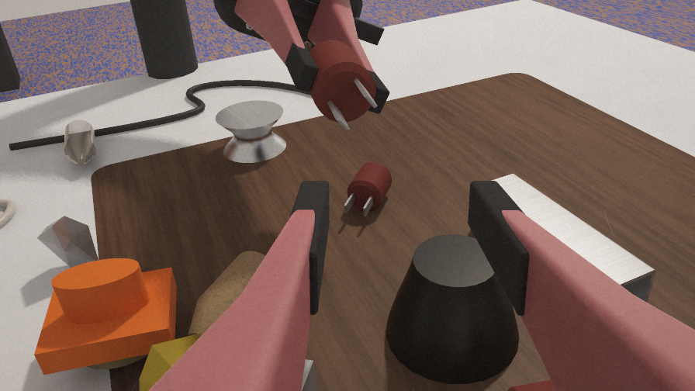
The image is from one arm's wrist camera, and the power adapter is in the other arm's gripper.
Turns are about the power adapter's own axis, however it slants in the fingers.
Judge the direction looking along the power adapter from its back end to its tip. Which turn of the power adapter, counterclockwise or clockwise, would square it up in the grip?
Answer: clockwise
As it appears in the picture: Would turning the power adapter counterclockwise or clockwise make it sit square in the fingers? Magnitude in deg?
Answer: counterclockwise, 29°
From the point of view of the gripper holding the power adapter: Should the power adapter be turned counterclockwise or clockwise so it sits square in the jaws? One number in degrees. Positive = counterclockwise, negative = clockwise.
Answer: -29
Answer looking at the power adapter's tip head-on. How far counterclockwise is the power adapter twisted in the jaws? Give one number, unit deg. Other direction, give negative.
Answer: -29
